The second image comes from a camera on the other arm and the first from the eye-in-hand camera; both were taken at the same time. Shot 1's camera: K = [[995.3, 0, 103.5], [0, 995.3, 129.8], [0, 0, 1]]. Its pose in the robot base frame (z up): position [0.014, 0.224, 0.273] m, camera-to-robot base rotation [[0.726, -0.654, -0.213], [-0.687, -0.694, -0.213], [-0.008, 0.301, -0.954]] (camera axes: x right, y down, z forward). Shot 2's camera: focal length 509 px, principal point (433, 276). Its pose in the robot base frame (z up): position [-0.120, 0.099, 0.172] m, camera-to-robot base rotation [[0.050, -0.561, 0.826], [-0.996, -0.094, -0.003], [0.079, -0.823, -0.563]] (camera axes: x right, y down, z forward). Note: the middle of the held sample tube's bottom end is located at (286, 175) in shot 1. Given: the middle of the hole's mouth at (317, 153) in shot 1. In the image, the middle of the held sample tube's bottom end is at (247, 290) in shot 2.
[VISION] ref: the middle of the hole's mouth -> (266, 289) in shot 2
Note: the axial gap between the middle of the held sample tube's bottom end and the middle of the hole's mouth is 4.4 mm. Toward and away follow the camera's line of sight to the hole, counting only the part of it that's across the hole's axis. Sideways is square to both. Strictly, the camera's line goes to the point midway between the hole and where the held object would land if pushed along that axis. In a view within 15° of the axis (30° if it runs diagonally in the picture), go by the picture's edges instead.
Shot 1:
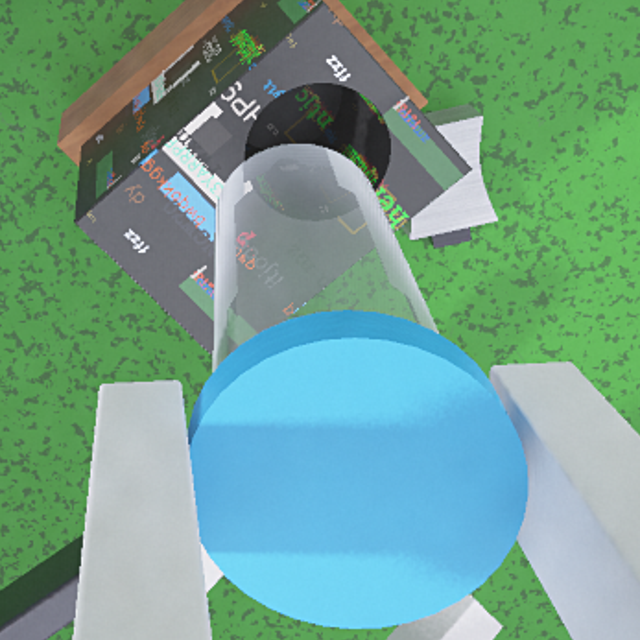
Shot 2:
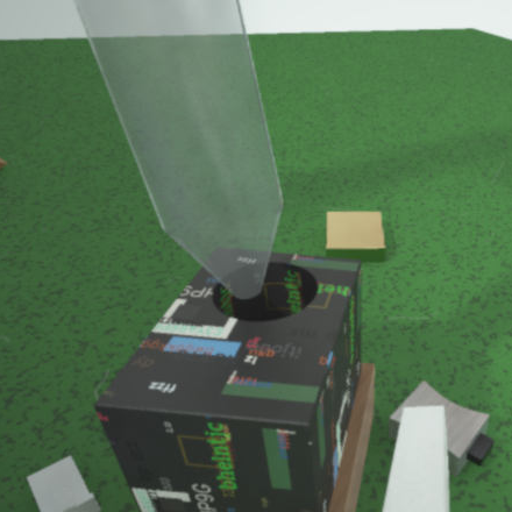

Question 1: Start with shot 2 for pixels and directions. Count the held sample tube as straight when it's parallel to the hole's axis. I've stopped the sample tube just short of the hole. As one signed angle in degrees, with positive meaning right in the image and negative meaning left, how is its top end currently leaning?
-5.9°
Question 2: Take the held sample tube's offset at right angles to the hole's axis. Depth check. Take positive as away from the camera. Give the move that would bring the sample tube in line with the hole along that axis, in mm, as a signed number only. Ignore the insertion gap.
+5.6
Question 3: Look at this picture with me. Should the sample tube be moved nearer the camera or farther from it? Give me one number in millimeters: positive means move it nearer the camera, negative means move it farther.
-5.6 mm
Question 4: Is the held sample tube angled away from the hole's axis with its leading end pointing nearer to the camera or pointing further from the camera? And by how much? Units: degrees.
0.9 degrees further
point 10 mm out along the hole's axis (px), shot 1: (327, 170)
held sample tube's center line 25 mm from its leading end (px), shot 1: (296, 219)
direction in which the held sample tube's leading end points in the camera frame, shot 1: [0.11, -0.27, 0.96]
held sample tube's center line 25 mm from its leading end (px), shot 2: (224, 212)
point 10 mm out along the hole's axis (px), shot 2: (262, 261)
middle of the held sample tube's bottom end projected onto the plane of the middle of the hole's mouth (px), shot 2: (249, 303)
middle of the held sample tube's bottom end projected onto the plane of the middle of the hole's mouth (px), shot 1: (283, 167)
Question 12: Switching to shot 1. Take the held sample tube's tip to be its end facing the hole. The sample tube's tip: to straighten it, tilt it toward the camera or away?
Toward, by 4.2°.
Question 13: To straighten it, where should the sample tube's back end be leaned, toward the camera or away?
It should be leaned away from the camera.
